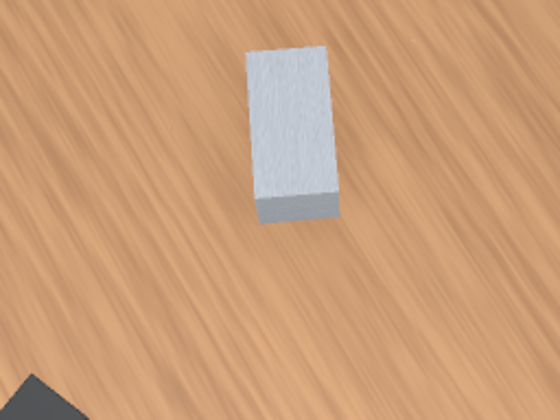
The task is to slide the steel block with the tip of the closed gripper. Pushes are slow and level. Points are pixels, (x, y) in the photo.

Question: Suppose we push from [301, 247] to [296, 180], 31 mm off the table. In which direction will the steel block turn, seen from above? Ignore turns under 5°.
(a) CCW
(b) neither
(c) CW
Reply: b
